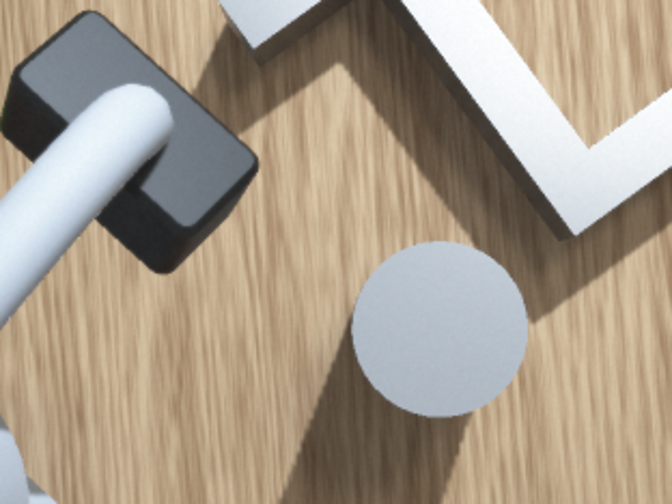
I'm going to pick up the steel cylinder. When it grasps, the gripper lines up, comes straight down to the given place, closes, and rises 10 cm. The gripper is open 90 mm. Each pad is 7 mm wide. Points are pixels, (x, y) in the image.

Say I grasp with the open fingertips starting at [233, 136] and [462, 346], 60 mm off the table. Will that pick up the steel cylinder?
No
